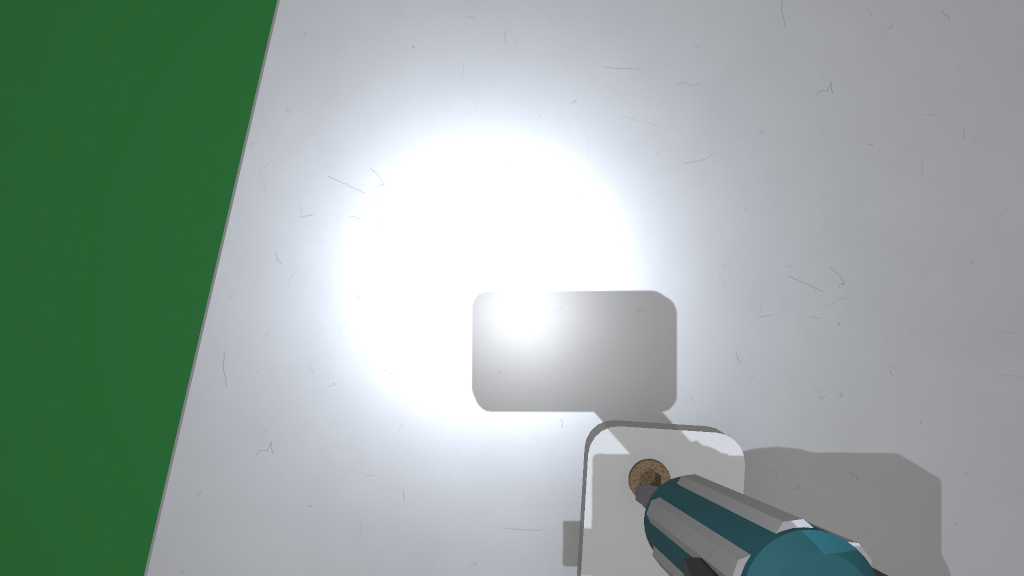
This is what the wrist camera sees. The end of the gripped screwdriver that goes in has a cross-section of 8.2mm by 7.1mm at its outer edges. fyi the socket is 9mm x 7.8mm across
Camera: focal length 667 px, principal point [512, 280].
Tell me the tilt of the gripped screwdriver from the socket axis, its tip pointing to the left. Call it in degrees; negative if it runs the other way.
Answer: +3

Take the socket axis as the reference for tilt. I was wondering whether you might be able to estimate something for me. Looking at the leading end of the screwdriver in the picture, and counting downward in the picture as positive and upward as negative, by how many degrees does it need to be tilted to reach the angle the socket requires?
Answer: -7°

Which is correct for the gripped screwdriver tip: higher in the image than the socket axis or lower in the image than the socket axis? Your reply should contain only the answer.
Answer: Lower

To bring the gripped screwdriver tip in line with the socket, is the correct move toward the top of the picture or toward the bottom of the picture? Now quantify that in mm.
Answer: 1.6 mm up

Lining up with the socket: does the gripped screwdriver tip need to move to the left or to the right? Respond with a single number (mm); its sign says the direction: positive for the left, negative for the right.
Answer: -3.8

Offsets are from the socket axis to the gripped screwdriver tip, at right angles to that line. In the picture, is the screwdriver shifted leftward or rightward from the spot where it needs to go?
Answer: It's shifted leftward.
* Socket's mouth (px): [650, 481]
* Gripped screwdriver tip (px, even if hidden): [645, 493]
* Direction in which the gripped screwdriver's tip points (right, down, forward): [-0.04, 0.16, 0.99]
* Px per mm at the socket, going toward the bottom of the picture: 2.8
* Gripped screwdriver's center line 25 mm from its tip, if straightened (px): [660, 516]
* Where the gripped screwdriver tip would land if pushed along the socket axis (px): [639, 485]
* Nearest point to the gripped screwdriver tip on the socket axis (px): [656, 489]
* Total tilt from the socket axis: 8°
